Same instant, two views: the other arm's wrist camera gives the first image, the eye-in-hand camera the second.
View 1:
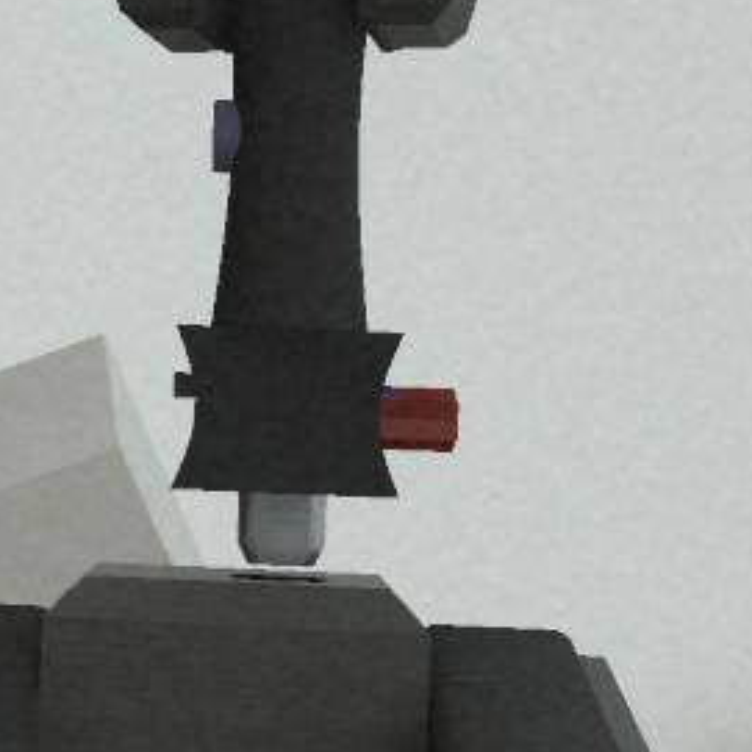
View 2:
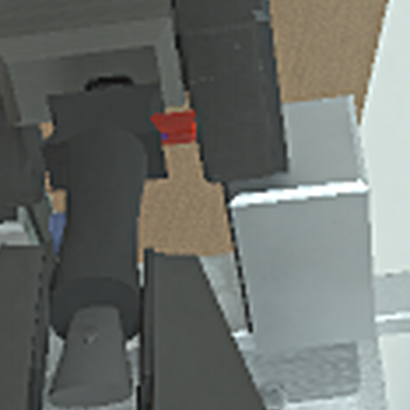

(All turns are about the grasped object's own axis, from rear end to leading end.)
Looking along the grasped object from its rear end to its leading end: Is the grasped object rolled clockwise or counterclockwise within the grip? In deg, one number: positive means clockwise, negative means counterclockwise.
-13
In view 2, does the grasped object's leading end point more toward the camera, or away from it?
away
